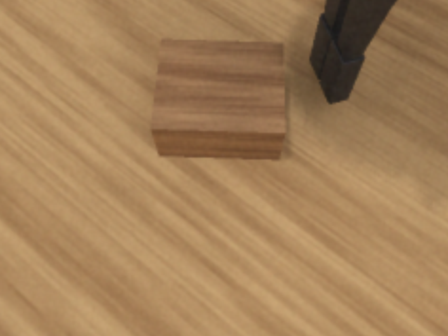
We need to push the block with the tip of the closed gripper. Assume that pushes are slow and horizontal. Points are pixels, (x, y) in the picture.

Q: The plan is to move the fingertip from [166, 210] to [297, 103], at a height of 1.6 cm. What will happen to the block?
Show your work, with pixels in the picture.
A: In the picture, it goes mostly right.
The center of mass is at [220, 100]. Projected to the push's height, it's at [220, 93].
The push's line passes below the center of mass.
Pushing right, below the center of mass, turns it counterclockwise.
Answer: It slides, and turns counterclockwise by about 35° (seen from above).
